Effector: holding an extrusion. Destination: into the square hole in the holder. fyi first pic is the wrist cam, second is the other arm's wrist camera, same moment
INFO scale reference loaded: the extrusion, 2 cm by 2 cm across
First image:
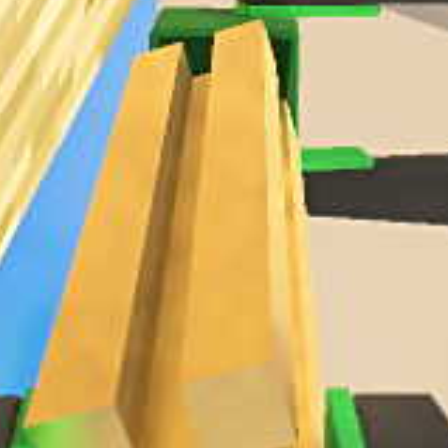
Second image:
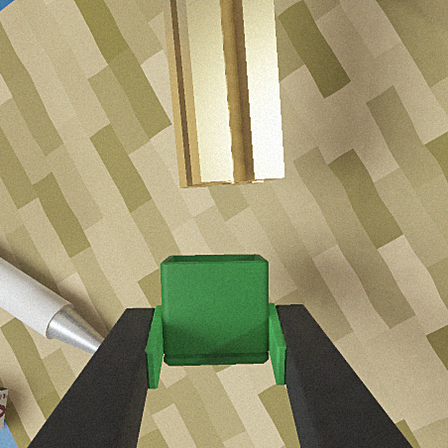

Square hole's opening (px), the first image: (224,103)
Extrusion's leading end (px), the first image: (217,100)
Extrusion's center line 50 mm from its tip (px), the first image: (209,206)
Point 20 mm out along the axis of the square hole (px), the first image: (221,130)
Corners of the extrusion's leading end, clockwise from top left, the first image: (134,55), (262,18), (298,143), (175,178)
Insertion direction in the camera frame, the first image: [-0.03, -0.38, 0.93]
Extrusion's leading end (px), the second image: (229,183)
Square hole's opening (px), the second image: (214,257)
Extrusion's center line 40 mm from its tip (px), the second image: (215,6)
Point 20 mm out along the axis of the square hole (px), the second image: (212,174)
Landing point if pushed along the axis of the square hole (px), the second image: (231,257)
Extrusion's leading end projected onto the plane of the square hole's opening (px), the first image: (220,78)

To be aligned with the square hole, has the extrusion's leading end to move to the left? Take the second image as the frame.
Yes

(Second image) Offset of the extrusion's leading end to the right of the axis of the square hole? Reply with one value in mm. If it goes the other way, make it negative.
4.1

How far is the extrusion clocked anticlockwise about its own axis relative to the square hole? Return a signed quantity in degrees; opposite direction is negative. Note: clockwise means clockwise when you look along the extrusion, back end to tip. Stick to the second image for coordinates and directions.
17

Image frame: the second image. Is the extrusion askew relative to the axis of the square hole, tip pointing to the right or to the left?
Right

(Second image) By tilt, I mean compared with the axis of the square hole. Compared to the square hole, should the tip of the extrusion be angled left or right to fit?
Left.

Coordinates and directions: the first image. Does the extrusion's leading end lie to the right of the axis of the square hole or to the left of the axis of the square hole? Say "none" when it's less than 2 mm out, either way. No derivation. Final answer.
none
